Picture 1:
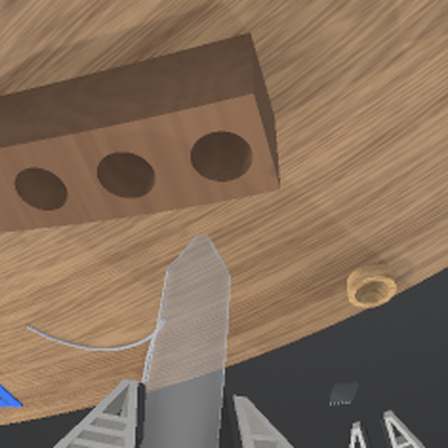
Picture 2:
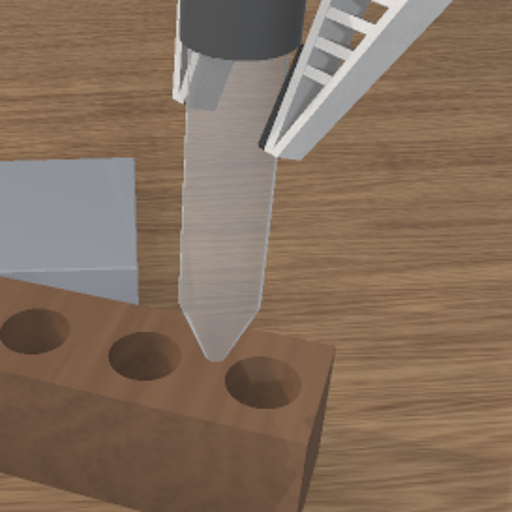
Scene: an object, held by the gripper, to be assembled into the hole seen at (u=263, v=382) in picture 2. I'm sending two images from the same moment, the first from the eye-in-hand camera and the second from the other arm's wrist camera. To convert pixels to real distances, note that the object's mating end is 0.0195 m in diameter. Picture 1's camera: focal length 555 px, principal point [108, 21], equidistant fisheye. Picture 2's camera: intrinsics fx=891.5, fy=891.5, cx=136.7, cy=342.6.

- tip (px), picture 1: [202, 239]
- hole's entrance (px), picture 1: [221, 157]
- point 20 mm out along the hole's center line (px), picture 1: [218, 196]
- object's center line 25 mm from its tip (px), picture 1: [195, 297]
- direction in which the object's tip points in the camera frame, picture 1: [0.20, -0.36, 0.91]
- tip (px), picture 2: [215, 355]
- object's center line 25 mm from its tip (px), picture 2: [221, 274]
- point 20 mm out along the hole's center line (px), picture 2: [268, 326]
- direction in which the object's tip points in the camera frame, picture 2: [0.00, 0.76, 0.65]
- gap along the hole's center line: 20.7 mm
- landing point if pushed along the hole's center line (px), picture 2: [212, 413]
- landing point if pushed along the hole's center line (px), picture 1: [206, 198]
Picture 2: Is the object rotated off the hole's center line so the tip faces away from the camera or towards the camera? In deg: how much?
1.2° towards
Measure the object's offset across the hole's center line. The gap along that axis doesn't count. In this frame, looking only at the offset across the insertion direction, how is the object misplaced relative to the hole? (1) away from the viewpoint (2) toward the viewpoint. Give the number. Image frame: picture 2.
2
